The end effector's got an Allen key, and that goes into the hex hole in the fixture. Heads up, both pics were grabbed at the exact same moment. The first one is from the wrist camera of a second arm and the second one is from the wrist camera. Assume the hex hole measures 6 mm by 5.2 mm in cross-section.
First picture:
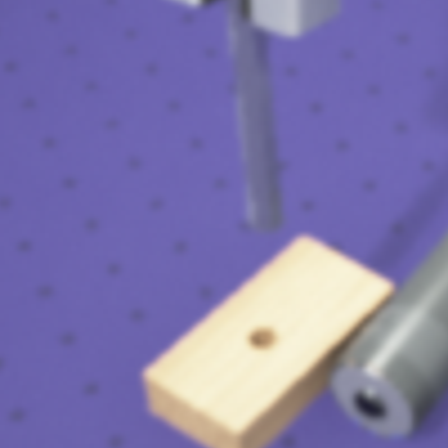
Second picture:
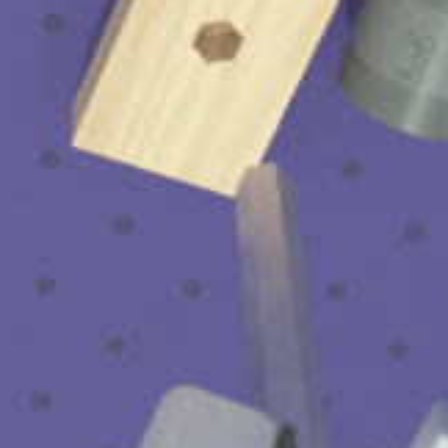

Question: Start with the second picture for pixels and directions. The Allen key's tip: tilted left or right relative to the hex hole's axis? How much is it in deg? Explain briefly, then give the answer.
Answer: Tip at [263, 184]
30 mm back along its center line: [284, 369]
If it were straight, that would be at [288, 381]
The difference has a component of 2.6 px left
At about 12.15 px/mm, that's 2.6 / 12.15 = 0.2 mm
Its back end leans asin(0.2 / 30) = 0° that way
Answer: 0°
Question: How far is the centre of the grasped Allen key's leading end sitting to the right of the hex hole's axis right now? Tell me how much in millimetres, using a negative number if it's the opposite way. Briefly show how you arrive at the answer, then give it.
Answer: Tip at [263, 184], hex hole at [217, 41]
Gap along the axis ≈ 29.4 mm
Pushed straight in, it lands at [245, 44]
Its miss has a component of 27.5 px right
Scale that way ≈ 8.79 px/mm
Offset = 27.5 / 8.79 = 3.1 mm
Answer: 3.1
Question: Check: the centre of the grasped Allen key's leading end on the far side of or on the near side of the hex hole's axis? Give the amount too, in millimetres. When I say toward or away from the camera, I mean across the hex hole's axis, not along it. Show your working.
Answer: The second picture: tip at [263, 184], hex hole at [217, 41]
The first picture: tip at [267, 224], hex hole at [262, 337]
Let g be the gap along the axis, d the offset away from the second picture's camera, and s the offset to the right in the second picture
s ≈ 3.1 mm
In the second picture it looks 14.4 mm out along the axis: 0.47 g + 0.88 d - 0.02 s = 14.4
In the first picture it looks 18.4 mm out along the axis: 0.67 g - 0.71 d - 0.23 s = 18.4
Solving: g = 29.3 mm, d = 0.8 mm
Answer: Far side, 0.8 mm
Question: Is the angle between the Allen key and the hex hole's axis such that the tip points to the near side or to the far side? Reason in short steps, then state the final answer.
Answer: Tip at [263, 184]
30 mm back along its center line: [284, 369]
If it were straight, that would be at [288, 381]
The difference has a component of 11.9 px to the near side
At about 9.62 px/mm, that's 11.9 / 9.62 = 1.2 mm
Its back end leans asin(1.2 / 30) = 2° that way, so its tip points to the far side
Answer: Far side
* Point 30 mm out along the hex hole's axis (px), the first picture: [249, 216]
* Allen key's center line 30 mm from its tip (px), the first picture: [252, 77]
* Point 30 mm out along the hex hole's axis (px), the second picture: [231, 184]
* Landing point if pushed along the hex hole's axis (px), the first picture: [279, 343]
